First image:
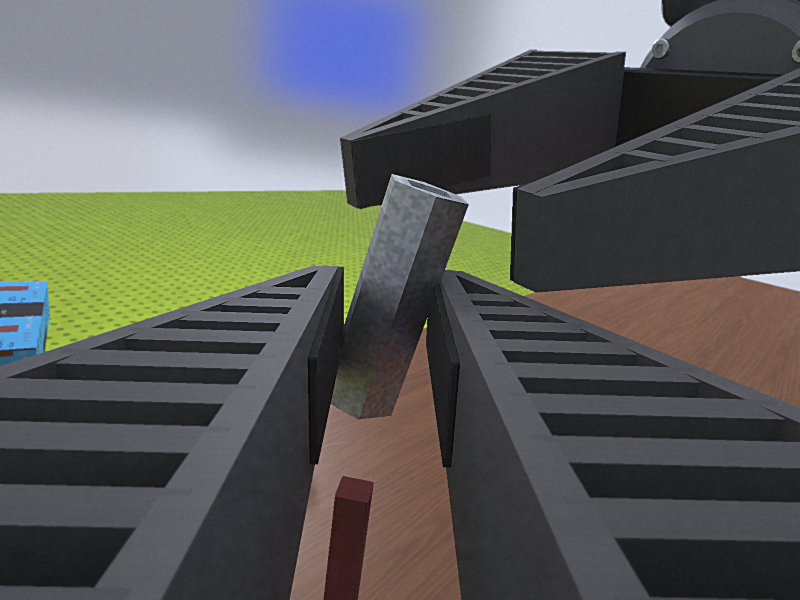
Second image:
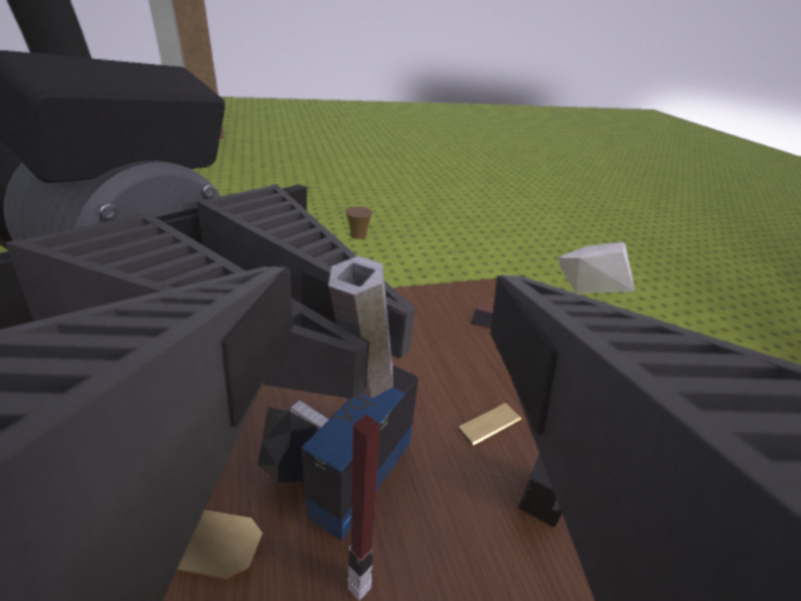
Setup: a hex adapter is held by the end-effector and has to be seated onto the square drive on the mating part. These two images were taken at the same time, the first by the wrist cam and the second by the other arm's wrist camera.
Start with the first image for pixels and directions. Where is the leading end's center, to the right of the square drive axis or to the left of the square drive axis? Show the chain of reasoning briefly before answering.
Leading end at [357, 399], square drive at [354, 488]
Gap along the axis ≈ 18.9 mm
Pushed straight on, it lands at [347, 487]
Its miss has a component of 7.7 px to the left
Scale that way ≈ 5.29 px/mm
Offset = 7.7 / 5.29 = 1.5 mm
Final answer: Left
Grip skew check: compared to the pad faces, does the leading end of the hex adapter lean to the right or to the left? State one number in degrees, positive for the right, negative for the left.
-16
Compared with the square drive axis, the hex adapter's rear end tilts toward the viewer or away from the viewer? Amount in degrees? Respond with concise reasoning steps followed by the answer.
If it were straight, the hex adapter would be seen about 61° from end-on
It's seen about 61° from end-on
Its rear end leans 61 - 61 = 0°
Final answer: 0°
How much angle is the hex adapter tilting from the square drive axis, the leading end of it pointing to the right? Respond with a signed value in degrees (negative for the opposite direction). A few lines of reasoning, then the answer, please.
Leading end at [357, 399]
30 mm back along its center line: [410, 242]
If it were straight, that would be at [377, 234]
The difference has a component of 34.4 px to the right
At about 6.19 px/mm, that's 34.4 / 6.19 = 5.6 mm
Its rear end leans asin(5.6 / 30) = 11° that way, so its leading end points to the left
Final answer: -11
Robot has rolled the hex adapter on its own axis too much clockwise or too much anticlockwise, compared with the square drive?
anticlockwise
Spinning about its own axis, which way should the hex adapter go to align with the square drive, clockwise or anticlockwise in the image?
It should go clockwise.
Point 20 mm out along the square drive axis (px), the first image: [366, 395]
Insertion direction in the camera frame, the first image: [-0.13, 0.94, 0.31]
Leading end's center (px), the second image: [372, 378]
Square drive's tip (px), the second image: [366, 425]
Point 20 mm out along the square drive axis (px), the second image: [368, 378]
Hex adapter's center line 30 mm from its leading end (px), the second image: [360, 303]
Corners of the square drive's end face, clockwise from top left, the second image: [352, 424], [366, 413], [381, 425], [366, 436]
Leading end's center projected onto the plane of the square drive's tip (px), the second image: [369, 422]
